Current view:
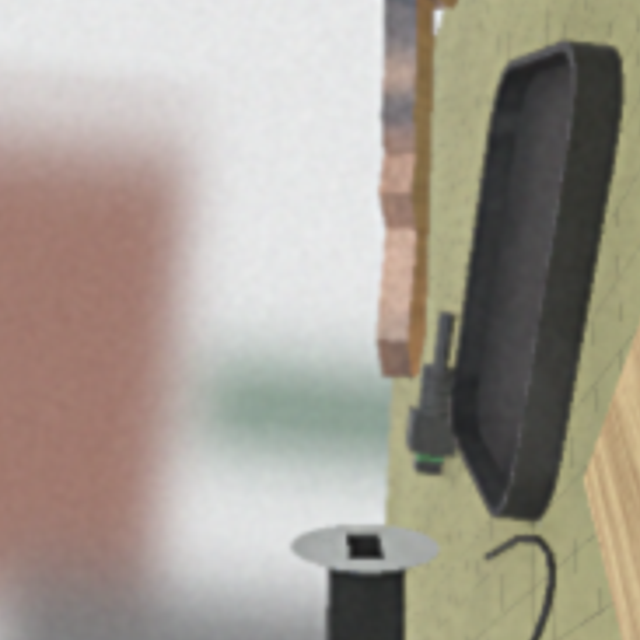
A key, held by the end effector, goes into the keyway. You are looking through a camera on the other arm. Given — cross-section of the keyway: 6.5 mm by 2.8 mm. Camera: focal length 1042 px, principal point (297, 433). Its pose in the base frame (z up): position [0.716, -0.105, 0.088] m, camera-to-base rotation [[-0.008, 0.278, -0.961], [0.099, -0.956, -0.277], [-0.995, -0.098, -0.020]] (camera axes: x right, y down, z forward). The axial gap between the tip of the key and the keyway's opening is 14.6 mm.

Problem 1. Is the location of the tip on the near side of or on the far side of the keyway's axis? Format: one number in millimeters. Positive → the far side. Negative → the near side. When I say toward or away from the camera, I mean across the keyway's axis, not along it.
-3.5

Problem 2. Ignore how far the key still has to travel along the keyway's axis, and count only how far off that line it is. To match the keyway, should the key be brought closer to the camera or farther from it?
Farther

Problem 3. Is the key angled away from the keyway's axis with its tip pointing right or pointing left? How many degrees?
Left, 0.2 deg

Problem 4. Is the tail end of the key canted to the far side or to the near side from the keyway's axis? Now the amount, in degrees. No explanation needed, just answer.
Far side, 0.3 deg

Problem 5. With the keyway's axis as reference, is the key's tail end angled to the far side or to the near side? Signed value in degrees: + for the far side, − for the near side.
0.3

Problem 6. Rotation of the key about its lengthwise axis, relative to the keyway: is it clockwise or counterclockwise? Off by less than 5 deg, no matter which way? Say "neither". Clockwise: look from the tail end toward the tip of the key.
Clockwise

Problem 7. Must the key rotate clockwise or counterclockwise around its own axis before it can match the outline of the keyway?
Counterclockwise

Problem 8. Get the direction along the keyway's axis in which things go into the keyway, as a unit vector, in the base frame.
[0.07, -0.99, -0.10]

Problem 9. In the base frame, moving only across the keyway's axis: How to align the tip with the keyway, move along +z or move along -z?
+z

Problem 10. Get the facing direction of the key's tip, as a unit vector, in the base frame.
[0.08, -0.99, -0.10]
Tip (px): (400, 376)
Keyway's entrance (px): (364, 546)
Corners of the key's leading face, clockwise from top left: (381, 377), (388, 373), (418, 375), (412, 378)
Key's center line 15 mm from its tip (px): (405, 169)
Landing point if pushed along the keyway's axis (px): (396, 561)
